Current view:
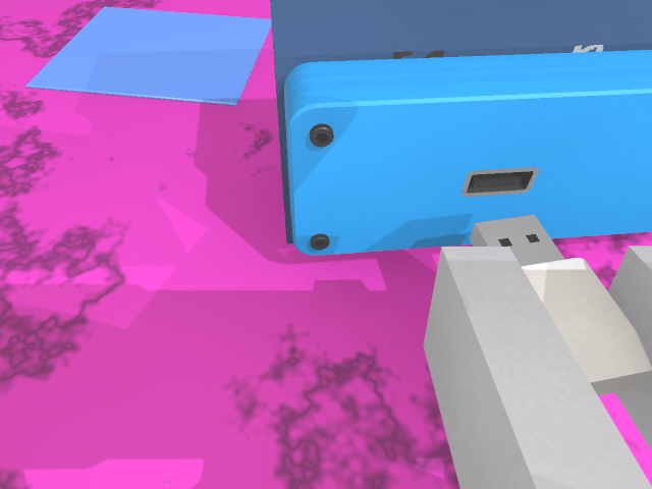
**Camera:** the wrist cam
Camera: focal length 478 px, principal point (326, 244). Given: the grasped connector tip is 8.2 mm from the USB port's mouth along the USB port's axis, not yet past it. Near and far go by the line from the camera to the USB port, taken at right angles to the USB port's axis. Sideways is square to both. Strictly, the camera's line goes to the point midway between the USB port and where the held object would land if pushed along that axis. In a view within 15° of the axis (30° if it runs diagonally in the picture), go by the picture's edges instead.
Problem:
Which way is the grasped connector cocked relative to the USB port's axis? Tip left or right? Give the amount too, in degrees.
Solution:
left, 4.6 deg

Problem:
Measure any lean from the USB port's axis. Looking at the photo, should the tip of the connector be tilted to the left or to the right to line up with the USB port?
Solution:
To the right.

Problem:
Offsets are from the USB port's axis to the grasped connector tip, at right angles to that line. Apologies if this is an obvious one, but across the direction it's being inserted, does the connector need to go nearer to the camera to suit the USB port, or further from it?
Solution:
nearer

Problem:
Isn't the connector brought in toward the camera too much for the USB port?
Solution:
No
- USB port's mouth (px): (499, 182)
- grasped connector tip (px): (501, 226)
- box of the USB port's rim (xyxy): [465, 170, 534, 193]
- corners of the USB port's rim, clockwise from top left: (471, 174), (534, 170), (525, 189), (465, 193)
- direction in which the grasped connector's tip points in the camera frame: [-0.20, -0.74, 0.64]
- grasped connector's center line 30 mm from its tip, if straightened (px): (571, 374)
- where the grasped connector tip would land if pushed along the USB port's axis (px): (486, 195)
